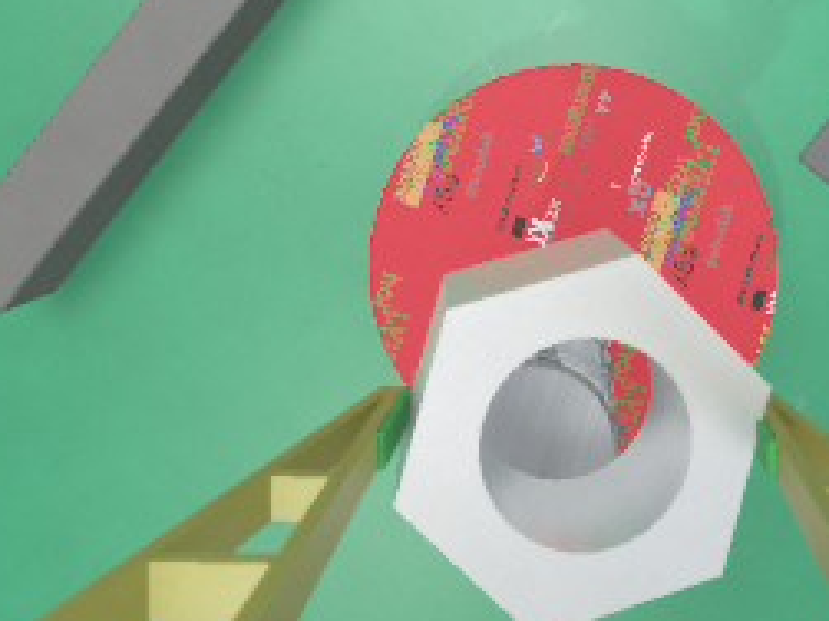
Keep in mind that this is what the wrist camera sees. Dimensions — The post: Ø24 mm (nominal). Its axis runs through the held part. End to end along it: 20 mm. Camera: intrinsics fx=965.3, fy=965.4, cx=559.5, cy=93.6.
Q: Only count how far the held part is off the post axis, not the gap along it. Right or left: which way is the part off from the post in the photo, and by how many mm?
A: Right, 3 mm
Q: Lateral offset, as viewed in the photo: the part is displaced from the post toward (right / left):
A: Right
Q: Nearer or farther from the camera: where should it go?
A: farther
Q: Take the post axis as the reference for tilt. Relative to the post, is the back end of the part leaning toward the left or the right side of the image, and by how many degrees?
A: Toward the right side, 9 degrees
